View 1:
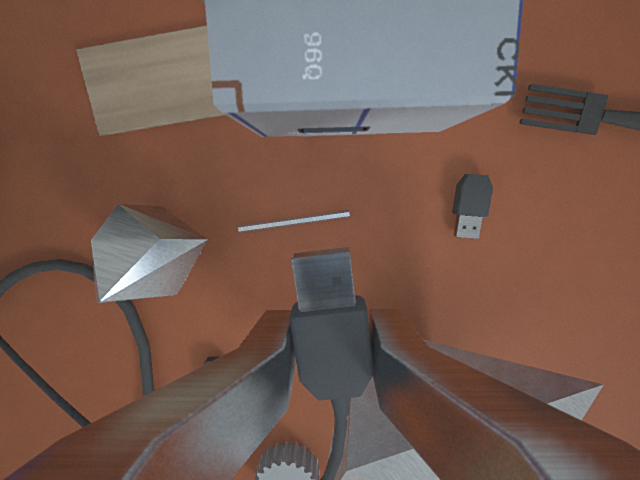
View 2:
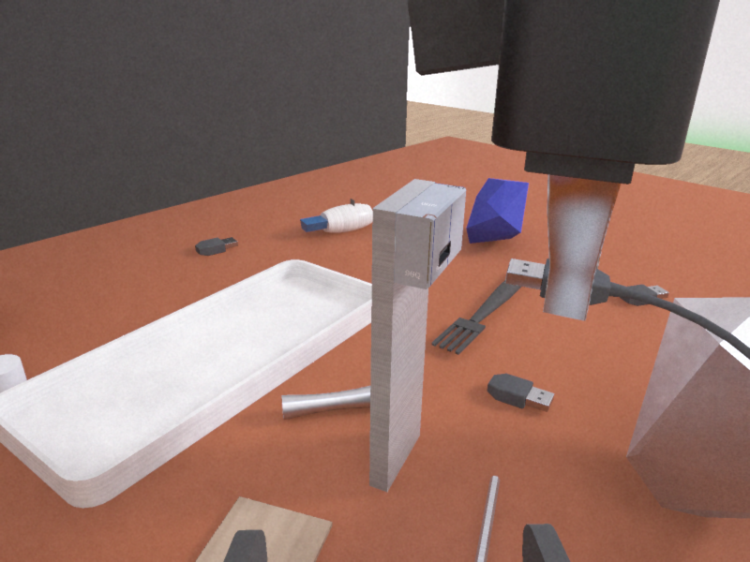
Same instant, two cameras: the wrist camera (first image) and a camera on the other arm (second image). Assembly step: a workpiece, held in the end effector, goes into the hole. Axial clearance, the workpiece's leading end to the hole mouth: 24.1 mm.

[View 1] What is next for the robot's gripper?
Swing the workpiece's rear end 6° left and 2° closer to the camera, pivoting on its tip. Move the workpiece 3.0 mm right and 0.6 mm closer to the camera. Then slide it straight in.
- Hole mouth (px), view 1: x=333, y=129
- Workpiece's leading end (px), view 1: x=320, y=252
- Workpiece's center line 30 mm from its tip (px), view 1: x=337, y=378
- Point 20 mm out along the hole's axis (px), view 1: x=335, y=233
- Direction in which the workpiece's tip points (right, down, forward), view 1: [-0.13, -0.97, -0.22]
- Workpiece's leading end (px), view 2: x=507, y=270
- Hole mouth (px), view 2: x=444, y=253
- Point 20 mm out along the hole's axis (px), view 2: x=498, y=263
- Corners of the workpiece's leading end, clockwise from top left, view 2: x=510, y=258, x=509, y=269, x=504, y=283, x=506, y=271
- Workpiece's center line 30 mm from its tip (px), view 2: x=598, y=287
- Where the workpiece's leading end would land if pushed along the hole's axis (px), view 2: x=442, y=258
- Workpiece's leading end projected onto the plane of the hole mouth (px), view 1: x=317, y=130
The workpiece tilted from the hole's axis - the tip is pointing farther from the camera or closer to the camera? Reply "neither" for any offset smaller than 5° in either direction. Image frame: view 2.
Closer
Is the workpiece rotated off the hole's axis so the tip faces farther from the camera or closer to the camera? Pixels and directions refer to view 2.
Closer
